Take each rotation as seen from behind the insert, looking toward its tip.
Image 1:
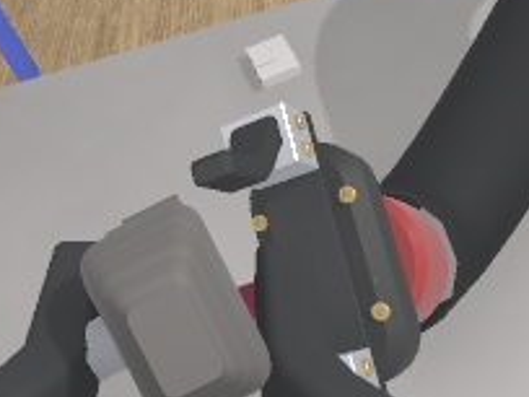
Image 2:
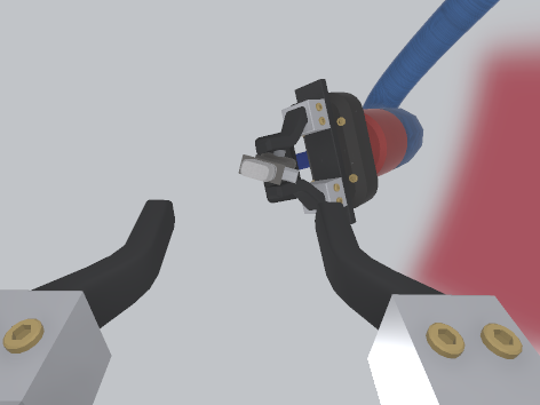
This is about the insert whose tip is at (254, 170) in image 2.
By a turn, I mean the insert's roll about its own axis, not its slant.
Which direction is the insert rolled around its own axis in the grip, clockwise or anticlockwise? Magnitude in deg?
Anticlockwise, 27 degrees
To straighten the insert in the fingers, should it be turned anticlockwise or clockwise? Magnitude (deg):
Clockwise, 27 degrees
